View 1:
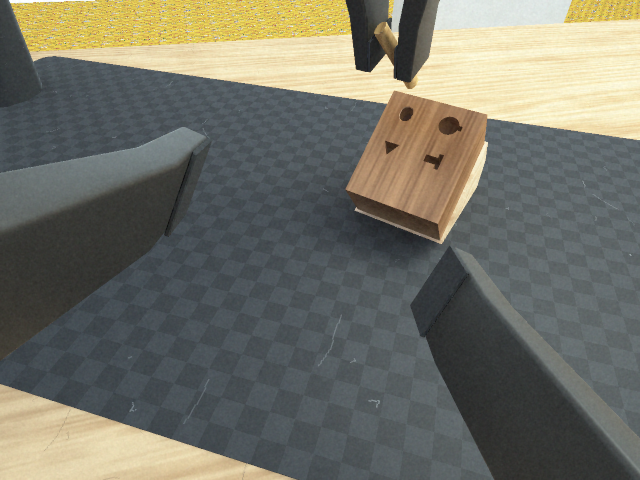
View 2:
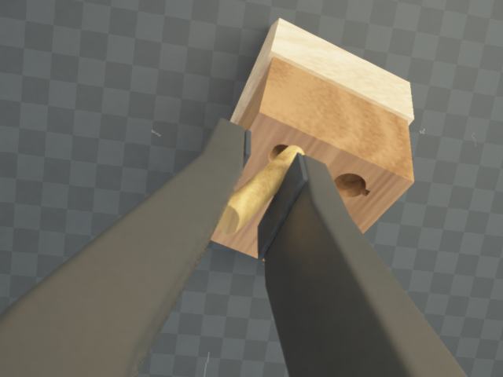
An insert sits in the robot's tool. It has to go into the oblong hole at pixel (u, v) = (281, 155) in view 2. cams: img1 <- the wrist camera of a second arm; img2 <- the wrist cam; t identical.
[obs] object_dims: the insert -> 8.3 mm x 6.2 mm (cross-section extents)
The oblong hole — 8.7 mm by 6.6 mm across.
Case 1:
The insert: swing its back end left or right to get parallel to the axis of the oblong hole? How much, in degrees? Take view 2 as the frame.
Right, 20.4°
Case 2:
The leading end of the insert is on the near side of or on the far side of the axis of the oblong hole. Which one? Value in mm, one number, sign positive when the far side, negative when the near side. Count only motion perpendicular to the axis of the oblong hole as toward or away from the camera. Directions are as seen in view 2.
-11
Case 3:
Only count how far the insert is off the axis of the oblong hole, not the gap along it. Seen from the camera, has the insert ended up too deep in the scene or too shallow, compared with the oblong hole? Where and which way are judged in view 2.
Too shallow
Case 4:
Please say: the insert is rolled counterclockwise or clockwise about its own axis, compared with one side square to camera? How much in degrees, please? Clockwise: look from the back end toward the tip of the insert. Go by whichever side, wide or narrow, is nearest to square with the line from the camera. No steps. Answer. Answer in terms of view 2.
Counterclockwise, 22.8°
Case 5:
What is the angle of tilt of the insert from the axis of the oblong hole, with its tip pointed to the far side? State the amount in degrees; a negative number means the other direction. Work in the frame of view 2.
13.4
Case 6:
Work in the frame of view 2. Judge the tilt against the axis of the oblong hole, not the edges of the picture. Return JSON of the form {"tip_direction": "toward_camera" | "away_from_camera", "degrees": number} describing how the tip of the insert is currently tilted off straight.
{"tip_direction": "away_from_camera", "degrees": 13.4}
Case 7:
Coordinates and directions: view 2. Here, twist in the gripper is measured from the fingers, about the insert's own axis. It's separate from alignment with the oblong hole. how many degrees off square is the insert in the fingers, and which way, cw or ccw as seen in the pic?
10.1° ccw
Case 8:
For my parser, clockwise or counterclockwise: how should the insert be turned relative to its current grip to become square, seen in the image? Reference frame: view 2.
clockwise
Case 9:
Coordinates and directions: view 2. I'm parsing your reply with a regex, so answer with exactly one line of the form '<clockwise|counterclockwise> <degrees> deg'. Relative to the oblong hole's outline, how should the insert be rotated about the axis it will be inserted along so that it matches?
clockwise 11.3 deg
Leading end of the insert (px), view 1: x=412, y=83
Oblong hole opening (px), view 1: x=406, y=113
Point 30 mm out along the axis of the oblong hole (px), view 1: x=399, y=81
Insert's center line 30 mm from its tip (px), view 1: x=386, y=39
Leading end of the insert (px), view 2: x=293, y=158
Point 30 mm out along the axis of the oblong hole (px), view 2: x=268, y=226
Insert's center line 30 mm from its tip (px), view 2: x=242, y=206
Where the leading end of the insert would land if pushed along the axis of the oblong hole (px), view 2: x=297, y=131
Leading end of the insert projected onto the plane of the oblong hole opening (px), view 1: x=414, y=96
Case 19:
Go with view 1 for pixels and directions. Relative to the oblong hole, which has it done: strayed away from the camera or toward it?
away
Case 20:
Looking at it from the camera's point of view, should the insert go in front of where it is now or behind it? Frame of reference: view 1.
front
